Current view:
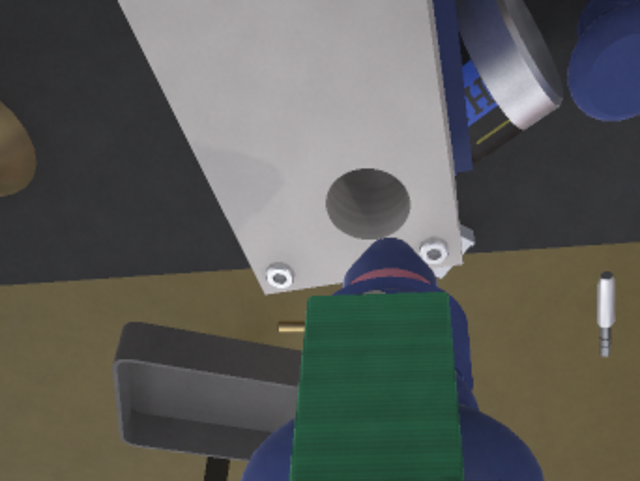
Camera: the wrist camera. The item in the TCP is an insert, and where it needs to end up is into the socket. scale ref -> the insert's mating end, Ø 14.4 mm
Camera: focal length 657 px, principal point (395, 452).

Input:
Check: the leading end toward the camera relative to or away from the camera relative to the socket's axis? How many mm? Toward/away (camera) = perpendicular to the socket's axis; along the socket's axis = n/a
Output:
Toward, 11.7 mm
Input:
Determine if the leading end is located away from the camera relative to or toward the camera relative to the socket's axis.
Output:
Toward
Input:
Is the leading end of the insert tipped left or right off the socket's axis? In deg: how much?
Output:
0°
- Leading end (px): (389, 255)
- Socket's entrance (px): (368, 206)
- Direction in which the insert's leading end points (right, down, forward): [-0.01, -0.85, 0.52]
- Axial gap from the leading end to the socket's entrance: 26.7 mm
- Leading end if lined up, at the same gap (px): (366, 308)
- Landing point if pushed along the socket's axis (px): (388, 150)
